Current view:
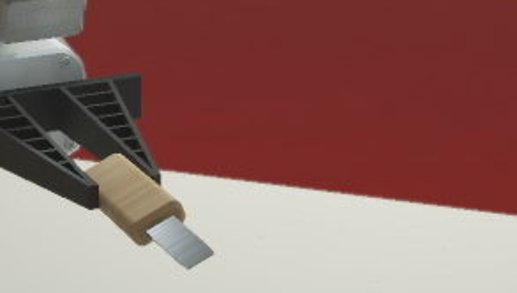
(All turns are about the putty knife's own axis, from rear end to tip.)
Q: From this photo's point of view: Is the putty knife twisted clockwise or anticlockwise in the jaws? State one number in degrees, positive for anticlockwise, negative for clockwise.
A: 23

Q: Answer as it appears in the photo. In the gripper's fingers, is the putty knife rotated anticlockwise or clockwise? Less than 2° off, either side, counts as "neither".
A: anticlockwise

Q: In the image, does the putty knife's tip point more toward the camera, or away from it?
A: toward
